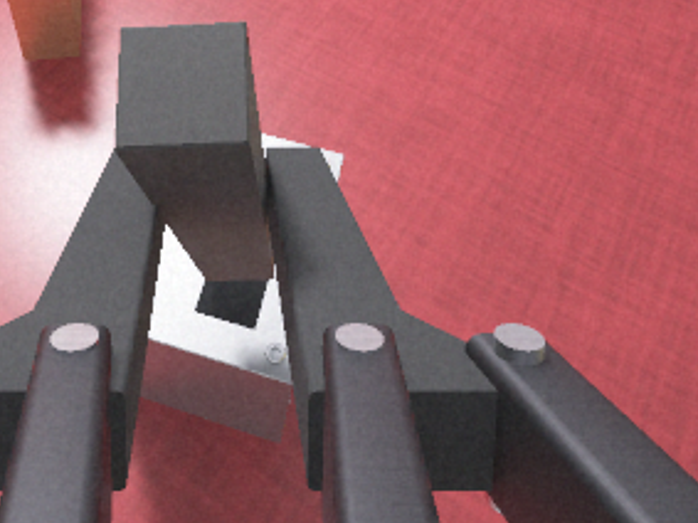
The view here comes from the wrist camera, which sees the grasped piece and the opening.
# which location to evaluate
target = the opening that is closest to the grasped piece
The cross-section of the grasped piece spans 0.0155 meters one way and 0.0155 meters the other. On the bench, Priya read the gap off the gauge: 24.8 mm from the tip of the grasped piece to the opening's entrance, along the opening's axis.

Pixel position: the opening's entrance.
(233, 291)
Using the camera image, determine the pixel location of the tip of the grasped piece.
(239, 245)
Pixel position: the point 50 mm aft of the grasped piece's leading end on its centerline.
(220, 190)
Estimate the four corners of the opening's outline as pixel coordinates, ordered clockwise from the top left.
(212, 254), (270, 271), (255, 330), (193, 311)
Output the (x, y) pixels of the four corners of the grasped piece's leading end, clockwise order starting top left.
(205, 212), (271, 210), (274, 279), (206, 281)
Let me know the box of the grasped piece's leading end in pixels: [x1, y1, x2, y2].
[205, 210, 274, 281]
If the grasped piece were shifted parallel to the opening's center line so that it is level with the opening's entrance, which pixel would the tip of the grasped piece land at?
(237, 292)
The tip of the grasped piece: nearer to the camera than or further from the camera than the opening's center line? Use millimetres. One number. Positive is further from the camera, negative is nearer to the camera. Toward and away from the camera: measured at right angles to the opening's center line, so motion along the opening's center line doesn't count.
-0.1
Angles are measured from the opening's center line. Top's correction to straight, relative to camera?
17° away from the camera.
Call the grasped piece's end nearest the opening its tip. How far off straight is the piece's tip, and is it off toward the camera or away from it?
17°, away from the camera
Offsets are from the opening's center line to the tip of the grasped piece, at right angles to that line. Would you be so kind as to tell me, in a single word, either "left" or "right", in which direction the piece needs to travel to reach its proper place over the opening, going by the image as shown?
left
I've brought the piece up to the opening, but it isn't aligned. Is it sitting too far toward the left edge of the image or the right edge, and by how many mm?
The right edge, 1.0 mm
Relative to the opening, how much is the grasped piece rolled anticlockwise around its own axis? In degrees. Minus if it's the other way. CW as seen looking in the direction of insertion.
17
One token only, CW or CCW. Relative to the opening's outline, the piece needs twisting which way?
CW
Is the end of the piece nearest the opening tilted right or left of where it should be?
right
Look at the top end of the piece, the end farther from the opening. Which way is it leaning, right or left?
Left
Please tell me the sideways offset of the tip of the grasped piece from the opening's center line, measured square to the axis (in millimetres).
1.0 mm
